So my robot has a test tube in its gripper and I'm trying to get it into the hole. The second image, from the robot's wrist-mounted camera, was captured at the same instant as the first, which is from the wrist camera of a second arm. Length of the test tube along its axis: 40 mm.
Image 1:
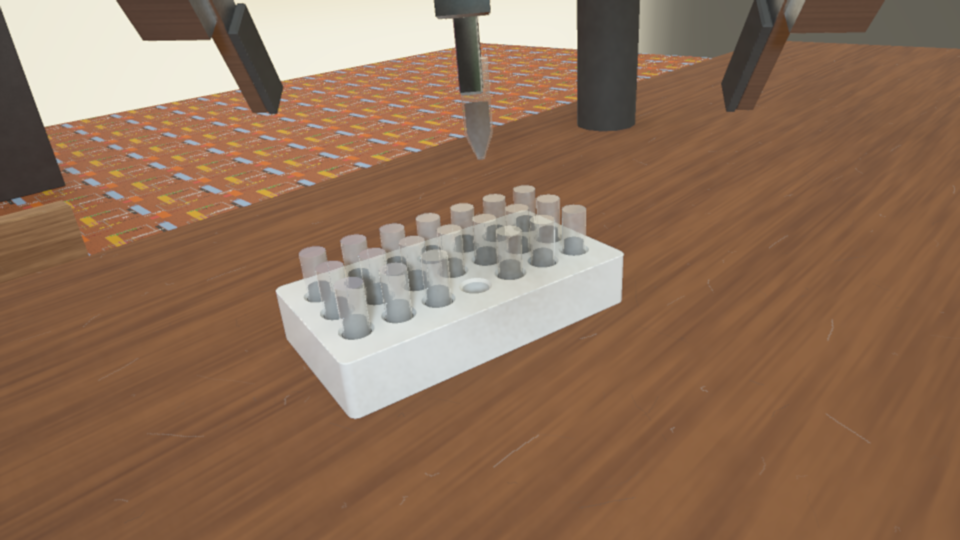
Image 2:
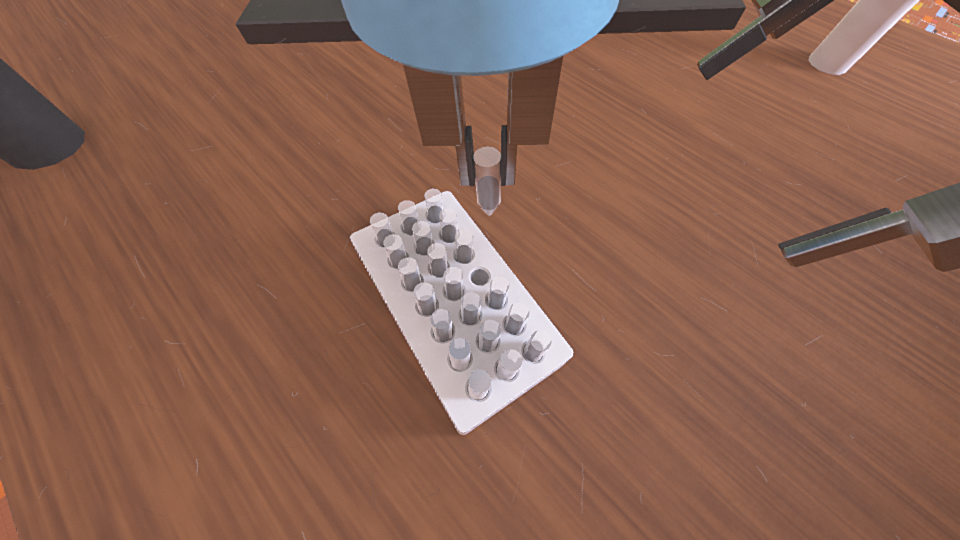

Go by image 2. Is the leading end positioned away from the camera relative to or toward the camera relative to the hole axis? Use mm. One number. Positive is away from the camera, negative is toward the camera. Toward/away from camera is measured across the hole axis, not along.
6
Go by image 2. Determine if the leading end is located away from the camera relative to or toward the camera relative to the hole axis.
away
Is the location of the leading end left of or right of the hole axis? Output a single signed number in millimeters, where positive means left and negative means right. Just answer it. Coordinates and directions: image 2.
-2
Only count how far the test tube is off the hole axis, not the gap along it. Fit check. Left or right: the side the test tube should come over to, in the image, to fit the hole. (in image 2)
Left
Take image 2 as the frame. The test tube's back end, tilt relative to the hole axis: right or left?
left
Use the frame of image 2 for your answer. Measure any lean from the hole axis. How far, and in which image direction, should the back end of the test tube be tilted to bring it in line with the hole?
5° to the right
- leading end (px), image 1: (481, 158)
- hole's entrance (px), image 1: (475, 285)
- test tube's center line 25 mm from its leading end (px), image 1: (475, 98)
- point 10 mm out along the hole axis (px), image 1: (474, 266)
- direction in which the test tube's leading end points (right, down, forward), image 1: [0.08, 0.93, 0.36]
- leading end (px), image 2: (489, 213)
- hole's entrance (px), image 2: (479, 276)
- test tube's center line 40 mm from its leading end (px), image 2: (487, 156)
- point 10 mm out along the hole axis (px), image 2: (480, 269)
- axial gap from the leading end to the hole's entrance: 62 mm
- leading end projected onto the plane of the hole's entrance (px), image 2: (483, 268)
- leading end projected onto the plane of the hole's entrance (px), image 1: (488, 287)
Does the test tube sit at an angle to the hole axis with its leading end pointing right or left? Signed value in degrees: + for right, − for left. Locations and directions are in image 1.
1
